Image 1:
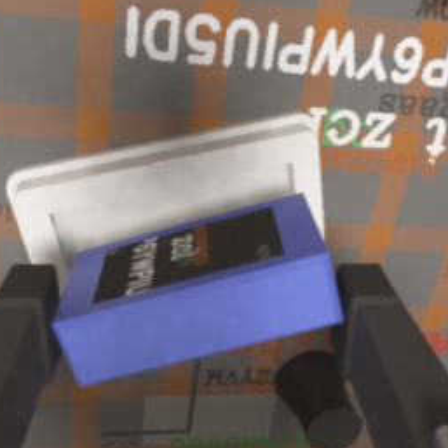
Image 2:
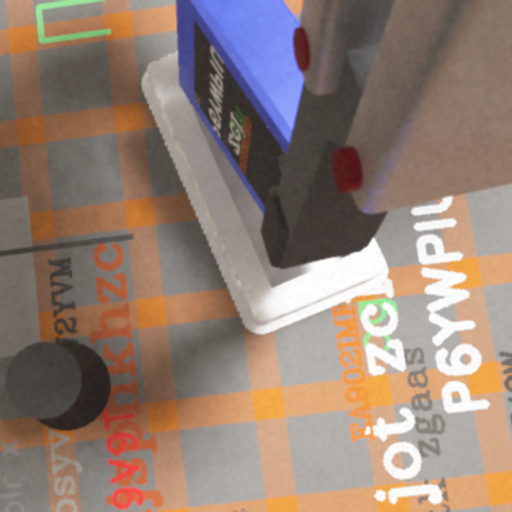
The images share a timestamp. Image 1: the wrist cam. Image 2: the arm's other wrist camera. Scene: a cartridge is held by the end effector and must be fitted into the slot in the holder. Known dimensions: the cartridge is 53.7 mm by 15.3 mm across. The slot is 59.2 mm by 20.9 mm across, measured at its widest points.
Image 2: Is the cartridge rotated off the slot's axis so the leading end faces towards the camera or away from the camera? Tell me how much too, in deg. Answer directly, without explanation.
towards, 9.8°
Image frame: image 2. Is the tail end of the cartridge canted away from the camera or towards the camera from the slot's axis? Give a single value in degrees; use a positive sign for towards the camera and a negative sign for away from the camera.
-9.8
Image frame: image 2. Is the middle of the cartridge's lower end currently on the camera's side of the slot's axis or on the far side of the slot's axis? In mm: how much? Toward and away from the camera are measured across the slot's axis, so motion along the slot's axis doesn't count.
camera's side, 3 mm
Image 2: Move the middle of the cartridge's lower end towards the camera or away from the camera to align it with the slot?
away
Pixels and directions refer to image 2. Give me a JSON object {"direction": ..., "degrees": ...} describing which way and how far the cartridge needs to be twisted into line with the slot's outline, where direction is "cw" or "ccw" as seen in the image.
{"direction": "cw", "degrees": 6.6}
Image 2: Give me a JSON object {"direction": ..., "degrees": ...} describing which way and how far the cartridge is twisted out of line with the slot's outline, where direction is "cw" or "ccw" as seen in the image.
{"direction": "ccw", "degrees": 6.6}
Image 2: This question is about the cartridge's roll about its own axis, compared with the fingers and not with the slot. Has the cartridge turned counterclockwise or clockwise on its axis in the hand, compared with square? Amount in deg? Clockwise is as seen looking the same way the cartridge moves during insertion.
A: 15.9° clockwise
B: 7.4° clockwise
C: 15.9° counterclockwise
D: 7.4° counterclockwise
C
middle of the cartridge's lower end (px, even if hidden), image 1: (197, 249)
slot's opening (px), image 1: (180, 226)
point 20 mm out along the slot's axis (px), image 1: (193, 265)
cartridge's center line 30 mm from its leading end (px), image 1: (198, 311)
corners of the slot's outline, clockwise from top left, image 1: (48, 214), (292, 162), (299, 237), (72, 288)
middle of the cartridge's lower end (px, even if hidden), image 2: (263, 159)
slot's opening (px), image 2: (262, 164)
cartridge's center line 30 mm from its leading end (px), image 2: (277, 76)
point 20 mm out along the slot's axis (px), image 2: (269, 130)
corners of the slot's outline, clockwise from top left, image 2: (178, 77), (254, 45), (351, 255), (271, 288)
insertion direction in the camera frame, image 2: [0.06, 0.14, 0.99]
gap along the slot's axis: 10 mm
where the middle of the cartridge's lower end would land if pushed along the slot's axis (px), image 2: (260, 175)
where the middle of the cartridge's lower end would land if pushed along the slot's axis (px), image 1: (191, 230)
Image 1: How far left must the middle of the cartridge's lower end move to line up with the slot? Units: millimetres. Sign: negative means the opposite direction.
+2
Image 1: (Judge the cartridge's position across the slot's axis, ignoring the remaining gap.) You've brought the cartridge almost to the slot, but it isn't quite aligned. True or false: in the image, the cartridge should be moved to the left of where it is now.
True
